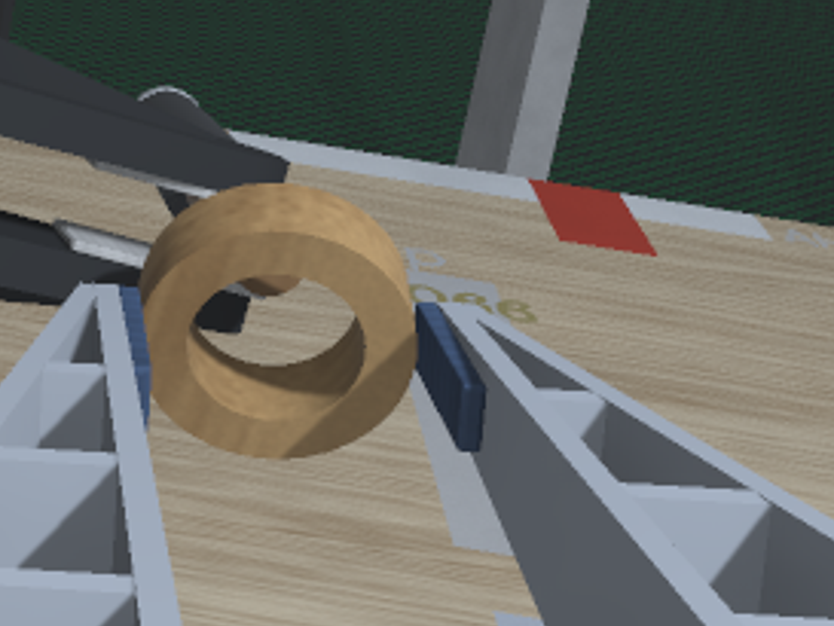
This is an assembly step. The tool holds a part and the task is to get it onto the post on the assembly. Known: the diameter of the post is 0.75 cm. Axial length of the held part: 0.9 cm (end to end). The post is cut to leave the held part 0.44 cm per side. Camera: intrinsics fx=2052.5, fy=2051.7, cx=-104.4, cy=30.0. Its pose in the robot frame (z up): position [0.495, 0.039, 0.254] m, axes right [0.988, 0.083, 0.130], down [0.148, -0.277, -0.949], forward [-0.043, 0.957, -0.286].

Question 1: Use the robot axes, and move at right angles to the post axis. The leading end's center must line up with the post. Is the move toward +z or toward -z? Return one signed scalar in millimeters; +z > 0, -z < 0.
2.5

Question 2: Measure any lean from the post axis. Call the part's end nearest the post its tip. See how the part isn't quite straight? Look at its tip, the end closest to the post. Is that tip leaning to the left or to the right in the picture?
Right

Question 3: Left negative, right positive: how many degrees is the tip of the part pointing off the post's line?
4°

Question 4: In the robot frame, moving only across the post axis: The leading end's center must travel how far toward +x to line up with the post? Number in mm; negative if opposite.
0.0

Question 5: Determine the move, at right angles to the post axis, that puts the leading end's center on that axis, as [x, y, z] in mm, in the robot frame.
[0.0, 0.6, 2.5]

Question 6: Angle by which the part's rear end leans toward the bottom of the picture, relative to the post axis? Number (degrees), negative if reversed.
24

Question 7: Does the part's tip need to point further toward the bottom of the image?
Yes

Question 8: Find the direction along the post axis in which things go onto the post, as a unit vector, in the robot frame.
[0.01, 0.97, -0.24]

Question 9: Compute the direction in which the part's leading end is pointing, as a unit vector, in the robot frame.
[0.03, 0.98, 0.19]
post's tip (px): [269, 259]
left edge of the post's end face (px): [230, 258]
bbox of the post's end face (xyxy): [231, 221, 307, 296]
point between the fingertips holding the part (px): [274, 322]
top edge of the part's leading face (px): [275, 181]
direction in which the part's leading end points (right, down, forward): [0.13, -0.45, 0.88]
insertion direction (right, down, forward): [0.06, -0.04, 1.00]
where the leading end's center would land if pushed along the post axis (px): [264, 284]
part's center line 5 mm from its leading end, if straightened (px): [279, 304]
